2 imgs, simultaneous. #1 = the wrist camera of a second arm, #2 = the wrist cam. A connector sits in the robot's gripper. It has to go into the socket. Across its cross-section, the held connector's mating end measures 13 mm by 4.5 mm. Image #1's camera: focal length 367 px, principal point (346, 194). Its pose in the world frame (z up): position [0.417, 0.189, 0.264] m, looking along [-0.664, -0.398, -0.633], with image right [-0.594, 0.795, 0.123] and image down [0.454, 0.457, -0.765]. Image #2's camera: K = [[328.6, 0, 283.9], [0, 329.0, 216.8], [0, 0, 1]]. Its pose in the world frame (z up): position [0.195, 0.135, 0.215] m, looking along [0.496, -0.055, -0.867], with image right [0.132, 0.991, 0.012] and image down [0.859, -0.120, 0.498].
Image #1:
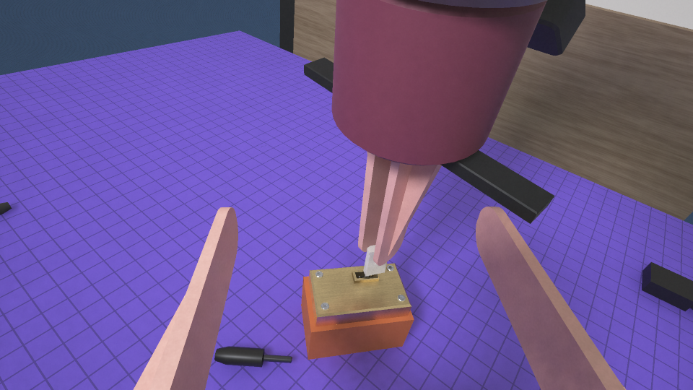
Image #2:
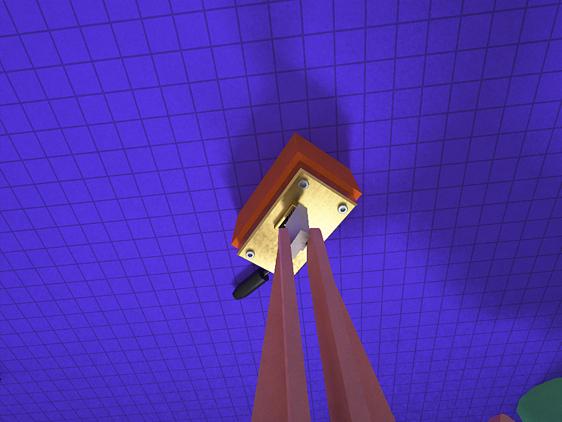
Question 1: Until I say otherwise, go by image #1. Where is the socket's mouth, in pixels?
(365, 274)
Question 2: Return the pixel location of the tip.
(373, 271)
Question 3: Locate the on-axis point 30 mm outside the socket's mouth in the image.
(373, 242)
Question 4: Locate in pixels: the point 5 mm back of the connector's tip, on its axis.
(375, 266)
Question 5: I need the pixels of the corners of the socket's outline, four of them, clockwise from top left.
(354, 272), (374, 270), (376, 276), (356, 278)
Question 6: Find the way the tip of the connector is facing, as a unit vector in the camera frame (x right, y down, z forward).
[-0.09, 0.76, 0.64]
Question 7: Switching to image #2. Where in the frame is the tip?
(296, 215)
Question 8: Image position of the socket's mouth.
(289, 220)
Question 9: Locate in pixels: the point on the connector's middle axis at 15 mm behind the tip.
(296, 233)
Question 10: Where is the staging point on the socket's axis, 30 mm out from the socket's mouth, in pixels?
(291, 258)
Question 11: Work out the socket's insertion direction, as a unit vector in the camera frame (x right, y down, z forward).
[-0.01, -0.50, 0.87]
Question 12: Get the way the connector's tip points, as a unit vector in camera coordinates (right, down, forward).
[0.01, -0.52, 0.85]
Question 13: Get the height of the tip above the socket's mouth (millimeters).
2.2
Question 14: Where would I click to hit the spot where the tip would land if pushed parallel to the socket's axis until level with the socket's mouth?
(295, 213)
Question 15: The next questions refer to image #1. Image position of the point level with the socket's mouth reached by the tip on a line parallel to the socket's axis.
(373, 274)
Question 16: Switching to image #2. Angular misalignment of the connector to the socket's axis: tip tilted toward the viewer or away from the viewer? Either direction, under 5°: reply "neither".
neither
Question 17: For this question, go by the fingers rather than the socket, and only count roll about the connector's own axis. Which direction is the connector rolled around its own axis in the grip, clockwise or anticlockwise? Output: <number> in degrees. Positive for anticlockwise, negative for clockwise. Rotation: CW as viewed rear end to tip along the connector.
-26
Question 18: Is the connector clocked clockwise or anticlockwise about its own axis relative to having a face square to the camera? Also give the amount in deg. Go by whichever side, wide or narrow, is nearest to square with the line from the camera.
32° clockwise
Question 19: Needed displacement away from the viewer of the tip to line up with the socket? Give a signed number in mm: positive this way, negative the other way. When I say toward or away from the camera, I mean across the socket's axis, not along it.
3.8
